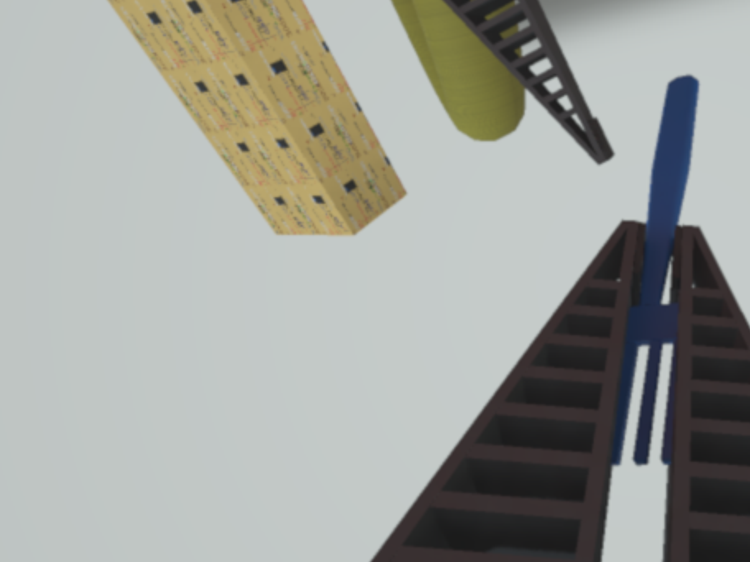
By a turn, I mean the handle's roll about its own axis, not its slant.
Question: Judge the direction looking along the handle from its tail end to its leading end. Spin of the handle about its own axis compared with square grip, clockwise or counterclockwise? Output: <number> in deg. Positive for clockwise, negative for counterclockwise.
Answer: -18
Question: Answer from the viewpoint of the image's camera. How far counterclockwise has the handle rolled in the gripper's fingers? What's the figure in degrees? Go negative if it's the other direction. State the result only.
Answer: 18
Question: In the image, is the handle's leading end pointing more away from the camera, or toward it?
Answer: away
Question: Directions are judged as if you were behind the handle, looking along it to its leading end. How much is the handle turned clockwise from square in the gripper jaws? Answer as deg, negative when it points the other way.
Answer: -18
